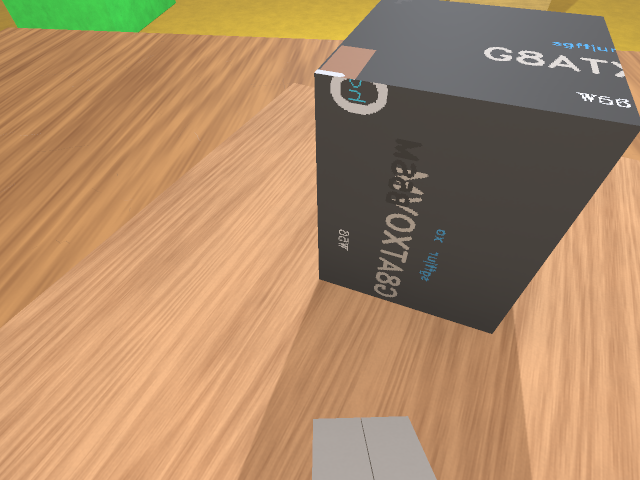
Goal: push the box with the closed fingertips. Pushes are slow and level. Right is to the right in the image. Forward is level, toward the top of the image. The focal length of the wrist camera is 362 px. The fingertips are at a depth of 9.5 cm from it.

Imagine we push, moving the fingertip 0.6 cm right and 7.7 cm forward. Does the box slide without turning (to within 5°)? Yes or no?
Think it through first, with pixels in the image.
The push goes from [360, 445] to [362, 231].
In the image, it goes mostly up.
The center of mass is at [439, 167]. Projected to the push's height, it's at [423, 224].
The push's line passes left of the center of mass.
Pushing up, left of the center of mass, turns it clockwise.
Answer: No

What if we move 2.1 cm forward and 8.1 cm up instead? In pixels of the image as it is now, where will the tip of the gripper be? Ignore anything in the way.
[391, 127]

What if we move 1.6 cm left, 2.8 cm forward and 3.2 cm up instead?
[295, 289]
